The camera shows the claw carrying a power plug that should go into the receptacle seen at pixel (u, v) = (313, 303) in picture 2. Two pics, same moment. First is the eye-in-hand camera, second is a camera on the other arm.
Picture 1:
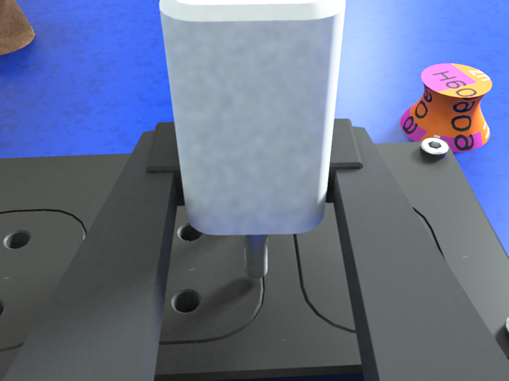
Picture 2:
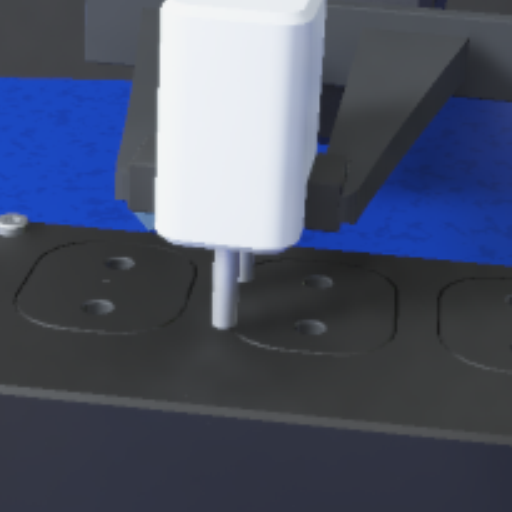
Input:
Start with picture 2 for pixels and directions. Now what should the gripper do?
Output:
Shift the power plug 14.5 mm right and 4.2 mm farther from the camera. Then push it straight in.
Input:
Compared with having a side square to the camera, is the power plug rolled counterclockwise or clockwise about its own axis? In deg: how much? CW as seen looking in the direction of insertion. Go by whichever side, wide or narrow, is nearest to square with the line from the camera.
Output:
Clockwise, 8 deg
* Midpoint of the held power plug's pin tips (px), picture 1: (255, 237)
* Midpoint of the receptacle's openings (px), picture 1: (188, 264)
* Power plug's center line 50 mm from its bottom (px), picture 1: (252, 11)
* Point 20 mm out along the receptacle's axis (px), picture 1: (178, 191)
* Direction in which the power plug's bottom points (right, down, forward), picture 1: [0.01, 0.75, 0.66]
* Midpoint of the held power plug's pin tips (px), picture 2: (233, 301)
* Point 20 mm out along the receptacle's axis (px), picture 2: (320, 201)
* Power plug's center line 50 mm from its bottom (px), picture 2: (246, 30)
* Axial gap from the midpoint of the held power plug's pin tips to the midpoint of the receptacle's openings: 1.5 mm
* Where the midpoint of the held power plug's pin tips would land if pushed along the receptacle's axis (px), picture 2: (232, 309)
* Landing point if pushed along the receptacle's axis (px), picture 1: (255, 242)
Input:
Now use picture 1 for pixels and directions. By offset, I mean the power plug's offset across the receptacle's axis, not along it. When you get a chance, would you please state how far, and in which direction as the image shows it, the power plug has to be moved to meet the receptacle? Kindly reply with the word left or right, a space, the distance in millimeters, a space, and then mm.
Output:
left 14.4 mm
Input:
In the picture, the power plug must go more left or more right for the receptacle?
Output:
More left
